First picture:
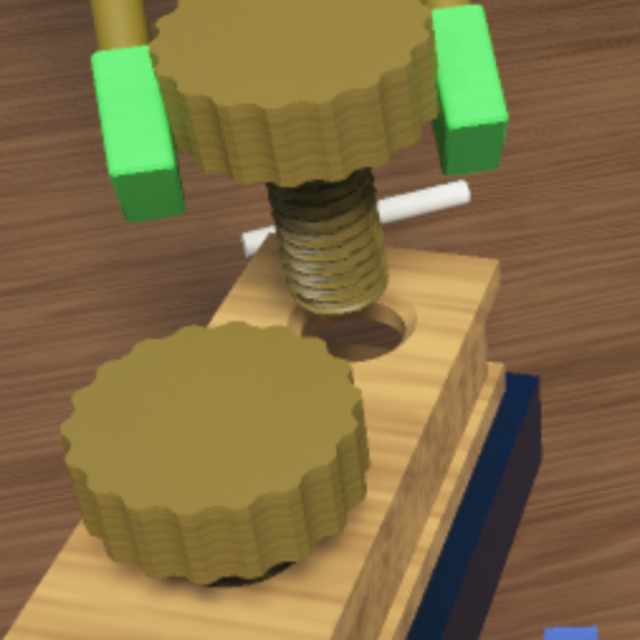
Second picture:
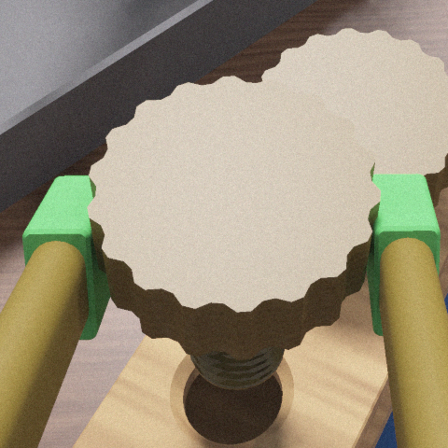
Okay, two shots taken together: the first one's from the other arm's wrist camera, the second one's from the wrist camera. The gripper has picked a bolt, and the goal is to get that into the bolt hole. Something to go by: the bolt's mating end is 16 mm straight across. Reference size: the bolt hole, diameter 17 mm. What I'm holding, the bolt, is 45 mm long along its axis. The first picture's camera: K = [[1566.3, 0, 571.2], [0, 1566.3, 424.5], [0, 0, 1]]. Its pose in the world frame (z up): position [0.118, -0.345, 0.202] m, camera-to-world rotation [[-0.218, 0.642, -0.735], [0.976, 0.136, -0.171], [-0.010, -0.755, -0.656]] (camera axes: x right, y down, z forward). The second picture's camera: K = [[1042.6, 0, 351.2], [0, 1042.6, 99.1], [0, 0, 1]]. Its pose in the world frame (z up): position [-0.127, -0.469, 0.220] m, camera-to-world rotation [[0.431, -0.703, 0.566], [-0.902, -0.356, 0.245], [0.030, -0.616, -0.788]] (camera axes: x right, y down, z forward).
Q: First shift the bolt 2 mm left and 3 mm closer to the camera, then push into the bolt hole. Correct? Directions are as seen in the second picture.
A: Not yet. Tilt the bolt's top 3.3° left and 2.8° closer to the camera, pivoting on its bottom. Then make that move, and slide it straight in.
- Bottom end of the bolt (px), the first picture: (339, 284)
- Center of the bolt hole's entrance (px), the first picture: (351, 322)
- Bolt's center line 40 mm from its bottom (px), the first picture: (297, 60)
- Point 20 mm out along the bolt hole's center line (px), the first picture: (338, 218)
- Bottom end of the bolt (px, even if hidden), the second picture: (237, 347)
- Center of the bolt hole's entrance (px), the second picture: (232, 390)
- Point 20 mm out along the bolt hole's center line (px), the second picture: (224, 339)
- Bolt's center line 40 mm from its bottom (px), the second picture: (236, 204)
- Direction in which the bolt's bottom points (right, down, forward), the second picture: [-0.08, 0.66, 0.75]
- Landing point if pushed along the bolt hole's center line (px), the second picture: (241, 372)
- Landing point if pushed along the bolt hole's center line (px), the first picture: (346, 335)
